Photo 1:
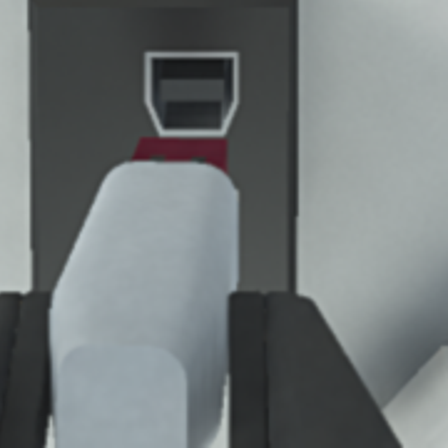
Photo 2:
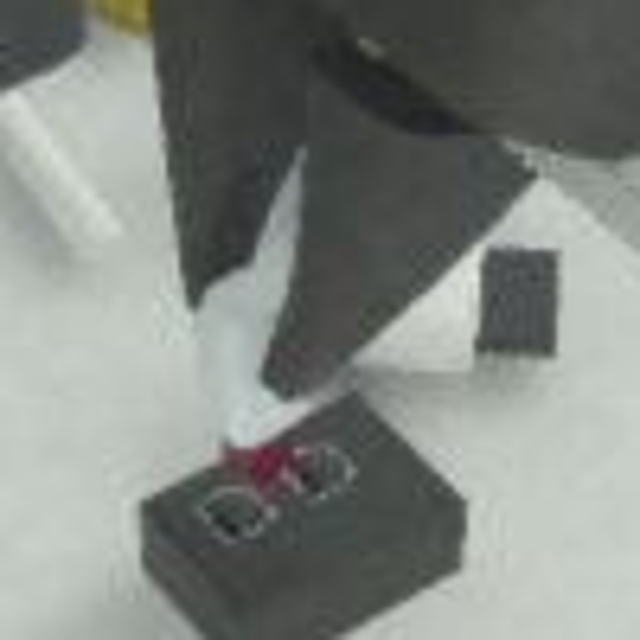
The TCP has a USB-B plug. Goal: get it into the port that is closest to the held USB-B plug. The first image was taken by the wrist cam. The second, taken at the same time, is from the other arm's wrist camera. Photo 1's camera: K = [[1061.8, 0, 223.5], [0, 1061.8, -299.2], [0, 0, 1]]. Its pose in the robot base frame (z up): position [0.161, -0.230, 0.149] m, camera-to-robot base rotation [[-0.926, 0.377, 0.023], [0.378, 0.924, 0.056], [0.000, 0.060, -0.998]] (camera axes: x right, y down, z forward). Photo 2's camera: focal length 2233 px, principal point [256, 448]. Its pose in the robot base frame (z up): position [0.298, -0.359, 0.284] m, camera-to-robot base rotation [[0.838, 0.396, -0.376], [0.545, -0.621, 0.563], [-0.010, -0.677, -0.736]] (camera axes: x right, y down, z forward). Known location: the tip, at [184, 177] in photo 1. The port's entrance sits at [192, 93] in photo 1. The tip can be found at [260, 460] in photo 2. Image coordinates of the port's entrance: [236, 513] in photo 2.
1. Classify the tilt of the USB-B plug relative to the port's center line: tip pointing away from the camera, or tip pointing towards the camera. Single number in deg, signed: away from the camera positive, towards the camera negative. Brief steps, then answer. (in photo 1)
If it were straight, the USB-B plug would be seen about 28° from end-on
It's seen about 22° from end-on
Its tail end leans 28 - 22 = 6° towards the camera, so its tip points away from the camera
So: 6
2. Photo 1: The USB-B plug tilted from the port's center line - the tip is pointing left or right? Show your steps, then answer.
Tip at [184, 177]
30 mm back along its center line: [135, 365]
If it were straight, that would be at [166, 418]
The difference has a component of 35.0 px left
At about 15.84 px/mm, that's 35.0 / 15.84 = 2.2 mm
Its tail end leans asin(2.2 / 30) = 4° that way, so its tip points right
So: Right
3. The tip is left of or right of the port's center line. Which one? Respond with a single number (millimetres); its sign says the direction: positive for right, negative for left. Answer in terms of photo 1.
-0.2
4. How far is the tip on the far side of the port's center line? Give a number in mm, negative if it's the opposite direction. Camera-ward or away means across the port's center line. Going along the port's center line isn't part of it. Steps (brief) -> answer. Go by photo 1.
Photo 1: tip at [184, 177], port at [192, 93]
Photo 2: tip at [260, 460], port at [236, 513]
Let g be the gap along the axis, d the offset away from photo 1's camera, and s the offset to the right in photo 1
s ≈ -0.2 mm
In photo 1 it looks 7.2 mm out along the axis: 0.4 g + 0.92 d = 7.2
In photo 2 it looks 7.2 mm out along the axis: 0.66 g + 0.37 d + 0.66 s = 7.2
Solving: g = 8.9 mm, d = 4.0 mm
So: 4.0
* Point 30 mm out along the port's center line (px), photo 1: [179, 274]
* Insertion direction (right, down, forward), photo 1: [0.00, -0.06, 1.00]
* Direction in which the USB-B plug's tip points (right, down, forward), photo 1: [0.07, 0.05, 1.00]
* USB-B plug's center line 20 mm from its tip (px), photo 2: [250, 372]
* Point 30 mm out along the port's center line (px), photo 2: [232, 363]
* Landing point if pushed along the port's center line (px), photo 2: [260, 503]
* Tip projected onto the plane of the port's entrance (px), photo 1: [187, 131]
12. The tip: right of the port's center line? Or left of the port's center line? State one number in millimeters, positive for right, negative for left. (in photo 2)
3.5
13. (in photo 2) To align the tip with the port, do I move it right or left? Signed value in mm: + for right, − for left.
-3.5
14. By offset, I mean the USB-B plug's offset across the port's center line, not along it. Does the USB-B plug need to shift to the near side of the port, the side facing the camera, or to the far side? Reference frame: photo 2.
near
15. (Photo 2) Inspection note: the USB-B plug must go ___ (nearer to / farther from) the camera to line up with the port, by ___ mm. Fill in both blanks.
Nearer to, 1.8 mm
